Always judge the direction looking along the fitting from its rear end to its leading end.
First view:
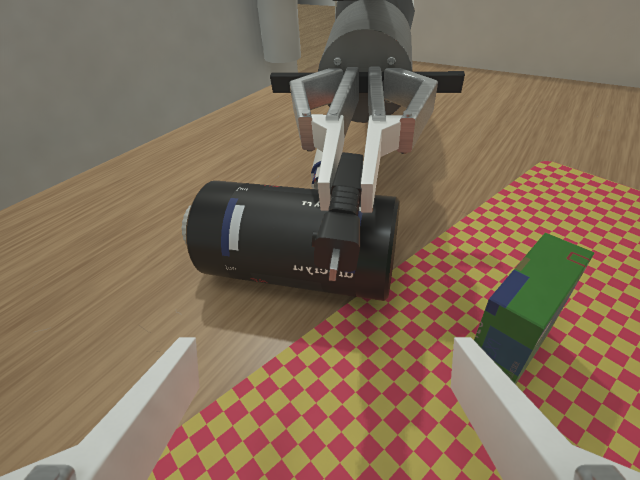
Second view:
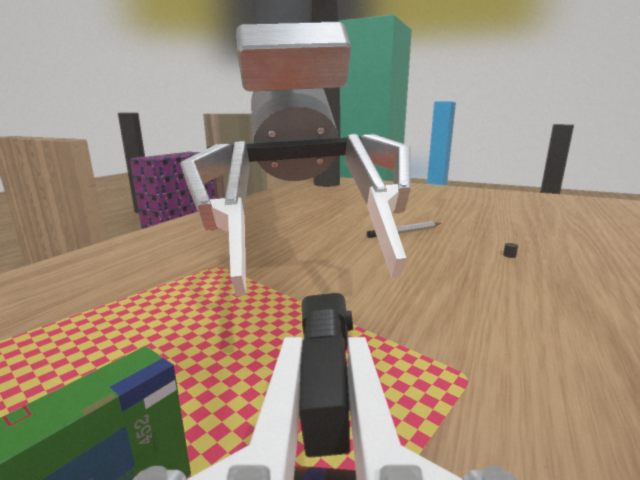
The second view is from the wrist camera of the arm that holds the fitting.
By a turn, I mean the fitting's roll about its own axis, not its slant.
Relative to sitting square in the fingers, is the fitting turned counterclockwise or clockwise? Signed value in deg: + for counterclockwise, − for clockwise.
6.5
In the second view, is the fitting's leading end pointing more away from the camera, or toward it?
Away
